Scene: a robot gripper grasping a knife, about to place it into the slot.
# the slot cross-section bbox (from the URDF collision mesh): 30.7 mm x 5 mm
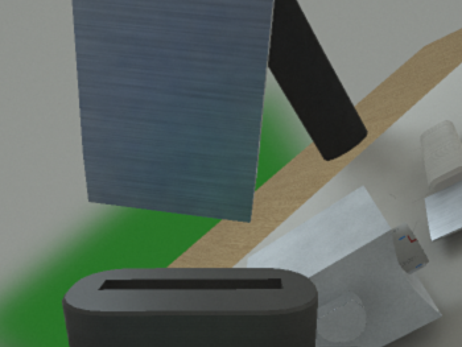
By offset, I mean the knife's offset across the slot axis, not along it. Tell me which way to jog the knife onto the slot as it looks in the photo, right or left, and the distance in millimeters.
Right, 3.1 millimeters
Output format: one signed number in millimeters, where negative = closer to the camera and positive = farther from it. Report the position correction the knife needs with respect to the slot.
-2.9
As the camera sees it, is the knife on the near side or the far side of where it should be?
the far side
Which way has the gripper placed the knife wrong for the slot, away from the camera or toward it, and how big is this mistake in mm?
Away from the camera, 2.9 mm.
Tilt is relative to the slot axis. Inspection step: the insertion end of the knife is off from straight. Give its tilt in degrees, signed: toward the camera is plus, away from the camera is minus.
-6.1°
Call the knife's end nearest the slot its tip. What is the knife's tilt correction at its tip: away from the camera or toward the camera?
The tip needs 6.1° toward the camera.
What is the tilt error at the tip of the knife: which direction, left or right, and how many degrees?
Left, 4.4°
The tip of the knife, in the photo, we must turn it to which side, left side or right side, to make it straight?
right
